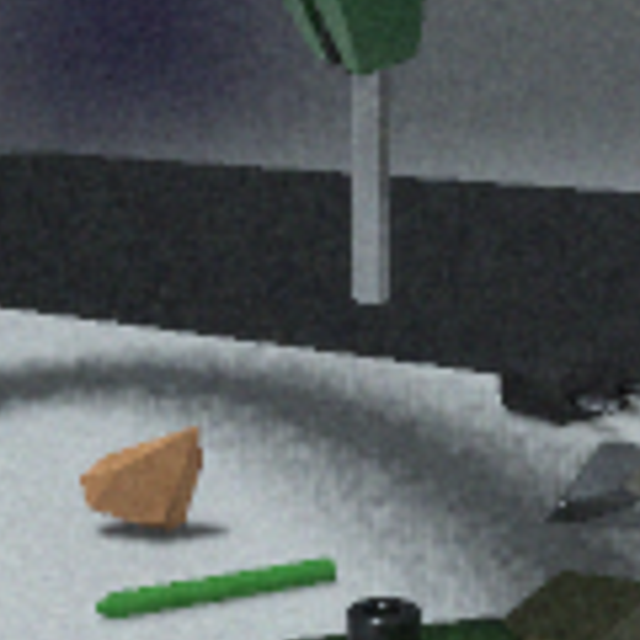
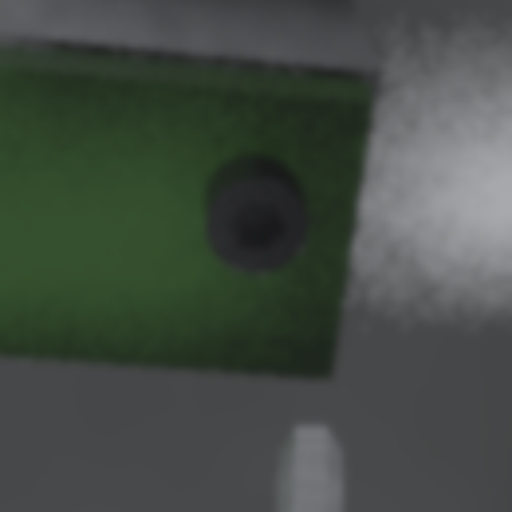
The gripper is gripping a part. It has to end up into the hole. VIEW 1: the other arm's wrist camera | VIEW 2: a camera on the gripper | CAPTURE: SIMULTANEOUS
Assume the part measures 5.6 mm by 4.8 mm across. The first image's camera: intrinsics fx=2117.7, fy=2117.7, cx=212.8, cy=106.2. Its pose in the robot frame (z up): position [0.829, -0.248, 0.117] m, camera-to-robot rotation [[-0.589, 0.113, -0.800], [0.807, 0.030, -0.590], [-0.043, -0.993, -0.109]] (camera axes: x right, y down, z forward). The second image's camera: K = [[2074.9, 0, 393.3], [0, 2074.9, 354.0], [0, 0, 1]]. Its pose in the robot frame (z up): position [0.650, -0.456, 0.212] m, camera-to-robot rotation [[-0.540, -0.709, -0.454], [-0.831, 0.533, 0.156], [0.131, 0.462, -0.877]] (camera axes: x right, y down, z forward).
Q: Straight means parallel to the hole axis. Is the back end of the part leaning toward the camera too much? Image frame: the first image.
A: Yes
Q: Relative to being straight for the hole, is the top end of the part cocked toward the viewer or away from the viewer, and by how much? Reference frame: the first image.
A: Toward the viewer, 6°
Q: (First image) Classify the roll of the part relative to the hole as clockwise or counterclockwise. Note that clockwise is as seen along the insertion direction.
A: counterclockwise
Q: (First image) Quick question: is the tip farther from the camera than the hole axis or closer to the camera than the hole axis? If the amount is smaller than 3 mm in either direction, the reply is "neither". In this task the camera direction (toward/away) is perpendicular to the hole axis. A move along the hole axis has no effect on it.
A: neither
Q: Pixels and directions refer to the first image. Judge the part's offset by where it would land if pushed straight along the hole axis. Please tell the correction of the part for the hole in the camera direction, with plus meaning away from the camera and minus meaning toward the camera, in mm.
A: -1.3 mm
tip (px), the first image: x=371, y=300
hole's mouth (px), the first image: x=382, y=608
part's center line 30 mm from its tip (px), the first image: x=371, y=105
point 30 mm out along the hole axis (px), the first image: x=376, y=416
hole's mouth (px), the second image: x=257, y=228
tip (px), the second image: x=310, y=449
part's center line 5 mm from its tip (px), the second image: x=310, y=478
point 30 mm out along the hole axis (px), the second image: x=280, y=355
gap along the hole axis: 47.4 mm
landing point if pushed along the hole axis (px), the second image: x=269, y=232
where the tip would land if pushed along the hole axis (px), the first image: x=382, y=605
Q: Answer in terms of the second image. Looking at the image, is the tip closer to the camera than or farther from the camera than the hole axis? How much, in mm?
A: farther, 0.7 mm
